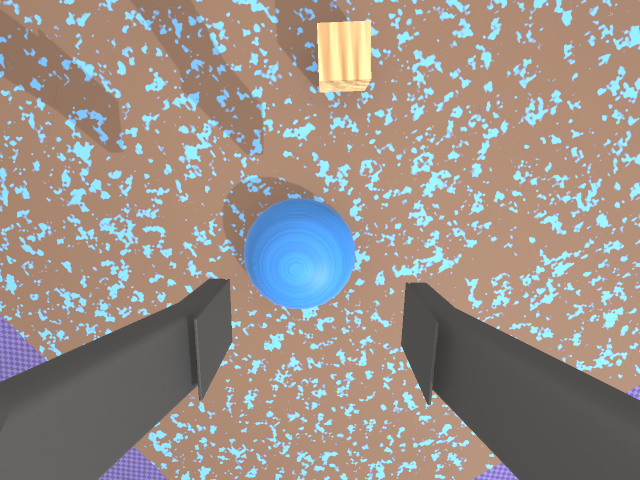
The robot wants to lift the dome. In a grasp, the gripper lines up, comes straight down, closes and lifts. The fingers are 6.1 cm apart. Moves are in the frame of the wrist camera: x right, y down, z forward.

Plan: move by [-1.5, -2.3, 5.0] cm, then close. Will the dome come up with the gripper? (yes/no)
no

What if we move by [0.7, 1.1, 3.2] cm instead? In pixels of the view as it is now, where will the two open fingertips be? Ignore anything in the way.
[265, 319] and [400, 321]

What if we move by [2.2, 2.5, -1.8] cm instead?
[288, 405] and [490, 409]
